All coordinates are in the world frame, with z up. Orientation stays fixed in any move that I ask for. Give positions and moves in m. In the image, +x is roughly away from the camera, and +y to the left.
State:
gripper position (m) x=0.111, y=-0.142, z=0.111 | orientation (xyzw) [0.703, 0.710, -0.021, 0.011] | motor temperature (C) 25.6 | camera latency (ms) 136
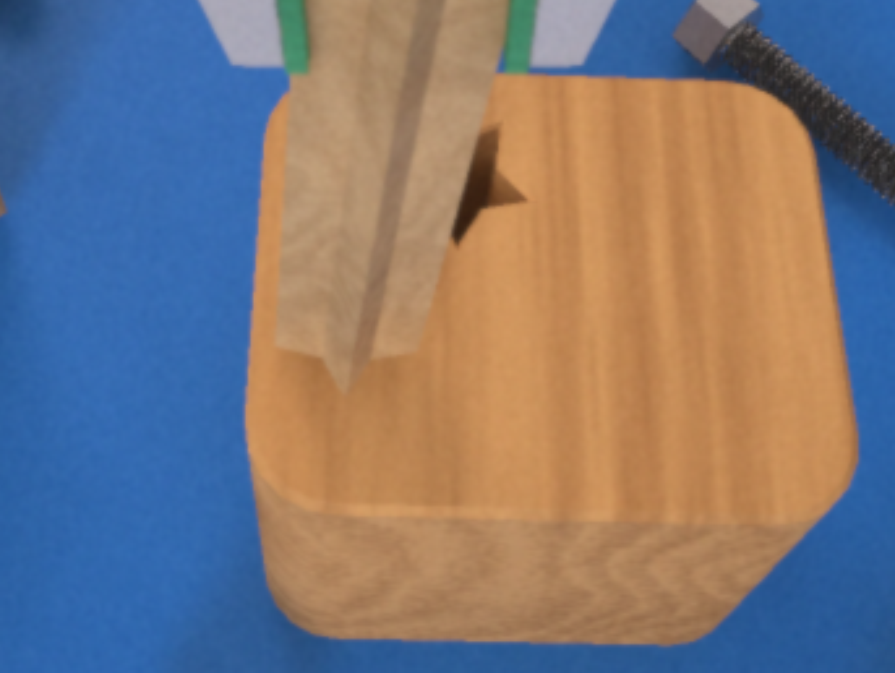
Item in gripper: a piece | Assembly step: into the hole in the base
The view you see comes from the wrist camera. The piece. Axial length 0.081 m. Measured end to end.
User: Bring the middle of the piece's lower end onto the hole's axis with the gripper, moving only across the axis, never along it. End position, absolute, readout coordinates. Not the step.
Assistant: x=0.130, y=-0.154, z=0.111
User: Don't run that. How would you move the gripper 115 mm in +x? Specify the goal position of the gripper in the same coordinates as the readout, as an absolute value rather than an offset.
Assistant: x=0.226, y=-0.142, z=0.111
